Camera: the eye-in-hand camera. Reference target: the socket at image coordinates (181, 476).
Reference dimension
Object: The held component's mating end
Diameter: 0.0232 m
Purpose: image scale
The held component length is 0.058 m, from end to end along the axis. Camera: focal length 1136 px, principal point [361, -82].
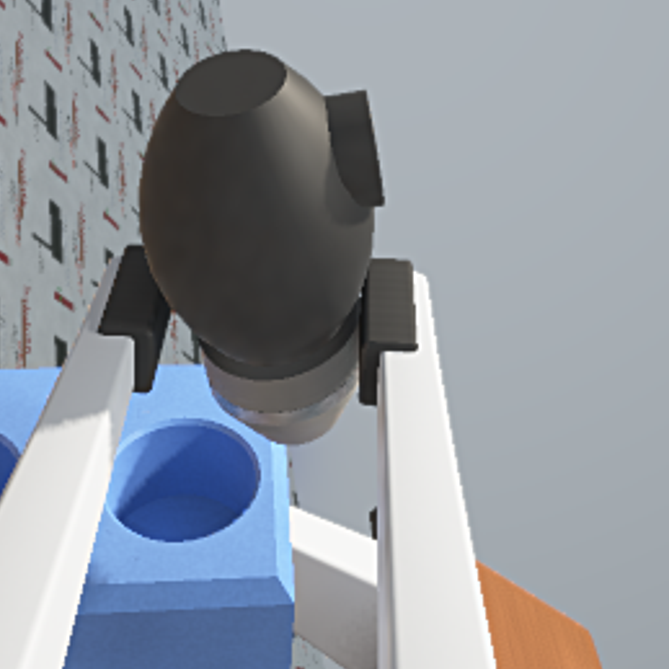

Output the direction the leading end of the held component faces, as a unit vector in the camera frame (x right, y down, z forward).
[0.12, 0.88, 0.45]
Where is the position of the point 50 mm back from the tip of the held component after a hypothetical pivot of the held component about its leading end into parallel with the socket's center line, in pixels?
[314, 101]
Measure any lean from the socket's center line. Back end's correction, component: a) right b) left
a
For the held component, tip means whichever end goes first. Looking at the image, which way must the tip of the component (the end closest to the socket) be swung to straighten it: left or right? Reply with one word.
left
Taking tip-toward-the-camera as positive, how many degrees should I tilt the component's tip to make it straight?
7.9 degrees
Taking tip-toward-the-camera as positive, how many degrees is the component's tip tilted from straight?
-7.9 degrees
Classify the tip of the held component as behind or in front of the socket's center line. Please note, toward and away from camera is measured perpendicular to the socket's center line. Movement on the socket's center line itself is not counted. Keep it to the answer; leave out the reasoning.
In front
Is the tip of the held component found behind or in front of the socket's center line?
In front
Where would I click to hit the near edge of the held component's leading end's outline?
[299, 444]
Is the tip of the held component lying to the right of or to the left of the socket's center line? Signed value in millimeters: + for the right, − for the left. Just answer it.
+17.2
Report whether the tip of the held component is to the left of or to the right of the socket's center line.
Right
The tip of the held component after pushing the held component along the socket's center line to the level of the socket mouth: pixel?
[291, 512]
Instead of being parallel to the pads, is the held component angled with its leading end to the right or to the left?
Right
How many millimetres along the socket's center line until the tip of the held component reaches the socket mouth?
20.1 mm
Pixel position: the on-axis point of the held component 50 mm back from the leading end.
[241, 134]
